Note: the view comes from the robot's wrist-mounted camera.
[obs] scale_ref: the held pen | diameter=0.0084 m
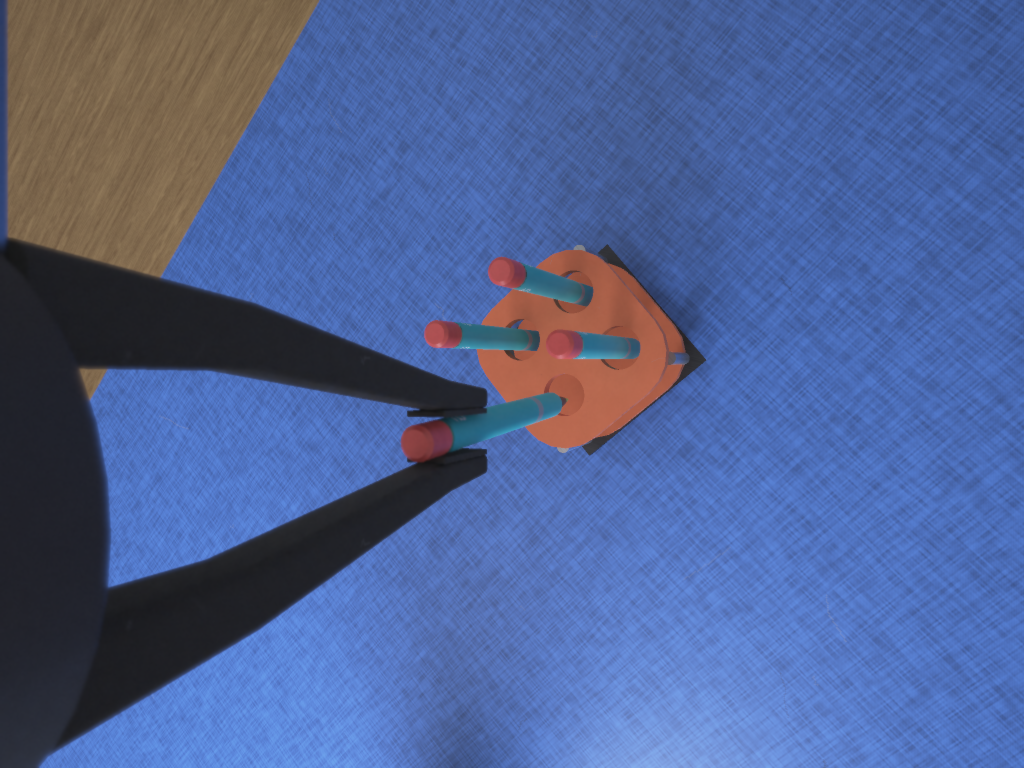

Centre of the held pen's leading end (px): (567, 399)
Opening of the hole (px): (563, 394)
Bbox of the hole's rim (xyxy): [543, 373, 584, 416]
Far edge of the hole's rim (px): (544, 398)
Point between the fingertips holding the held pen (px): (469, 430)
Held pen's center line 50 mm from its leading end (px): (516, 414)
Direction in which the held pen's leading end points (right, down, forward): [0.37, -0.06, 0.93]
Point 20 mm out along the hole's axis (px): (546, 397)
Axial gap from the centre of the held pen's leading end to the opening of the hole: 14.8 mm
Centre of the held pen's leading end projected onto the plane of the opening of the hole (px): (579, 397)
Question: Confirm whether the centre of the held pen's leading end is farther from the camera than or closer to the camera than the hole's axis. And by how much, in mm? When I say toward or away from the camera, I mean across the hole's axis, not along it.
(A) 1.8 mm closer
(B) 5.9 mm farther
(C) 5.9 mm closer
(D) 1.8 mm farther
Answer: C
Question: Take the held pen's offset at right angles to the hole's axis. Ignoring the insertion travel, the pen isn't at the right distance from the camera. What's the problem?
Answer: It's too close to the camera.
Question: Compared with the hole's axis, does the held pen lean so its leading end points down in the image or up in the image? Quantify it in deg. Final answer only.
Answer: Up, 2°
